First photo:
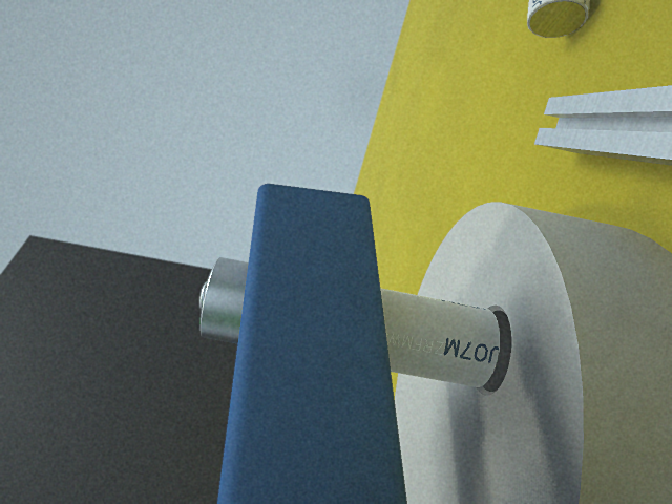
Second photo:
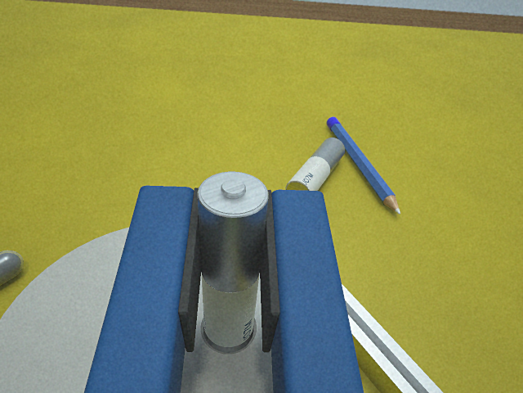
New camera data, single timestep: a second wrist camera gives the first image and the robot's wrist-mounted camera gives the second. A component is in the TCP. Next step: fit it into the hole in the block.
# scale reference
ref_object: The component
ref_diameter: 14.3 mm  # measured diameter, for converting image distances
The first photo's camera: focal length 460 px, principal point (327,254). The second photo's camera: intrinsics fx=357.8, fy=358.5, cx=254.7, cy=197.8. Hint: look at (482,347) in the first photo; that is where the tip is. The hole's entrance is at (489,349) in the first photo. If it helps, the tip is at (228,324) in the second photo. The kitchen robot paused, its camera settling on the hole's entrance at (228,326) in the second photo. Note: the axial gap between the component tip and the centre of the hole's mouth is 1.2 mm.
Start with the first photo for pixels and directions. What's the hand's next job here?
It's lined up and straight, so push it straight in.
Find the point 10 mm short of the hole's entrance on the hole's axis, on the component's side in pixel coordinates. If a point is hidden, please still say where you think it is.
(436,339)
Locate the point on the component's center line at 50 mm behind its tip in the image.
(210,296)
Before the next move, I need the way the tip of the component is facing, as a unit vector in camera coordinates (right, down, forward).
[0.98, 0.19, 0.07]
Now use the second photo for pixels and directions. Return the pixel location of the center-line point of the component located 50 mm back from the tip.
(233,191)
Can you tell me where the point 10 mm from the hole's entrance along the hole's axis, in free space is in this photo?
(229,307)
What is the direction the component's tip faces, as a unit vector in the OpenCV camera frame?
[-0.07, 0.76, 0.65]
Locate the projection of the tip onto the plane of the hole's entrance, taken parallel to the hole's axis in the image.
(228,326)
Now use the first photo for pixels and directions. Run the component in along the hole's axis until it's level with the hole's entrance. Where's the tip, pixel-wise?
(489,348)
